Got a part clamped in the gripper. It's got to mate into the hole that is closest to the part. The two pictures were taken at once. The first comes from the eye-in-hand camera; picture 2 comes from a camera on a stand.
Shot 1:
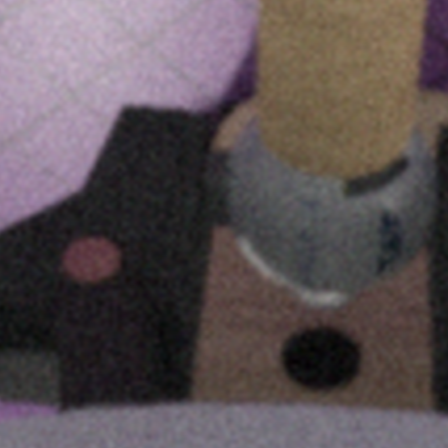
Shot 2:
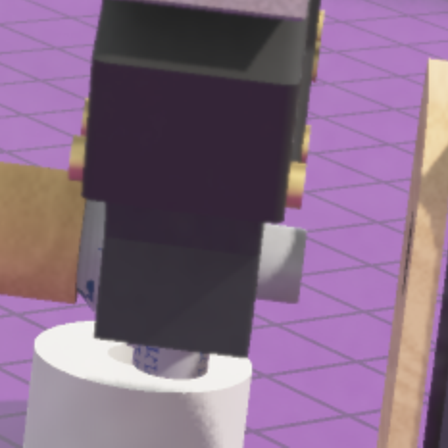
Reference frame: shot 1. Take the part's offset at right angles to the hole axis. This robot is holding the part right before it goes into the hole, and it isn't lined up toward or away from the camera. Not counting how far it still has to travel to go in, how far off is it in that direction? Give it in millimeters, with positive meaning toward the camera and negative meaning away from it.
-3 mm
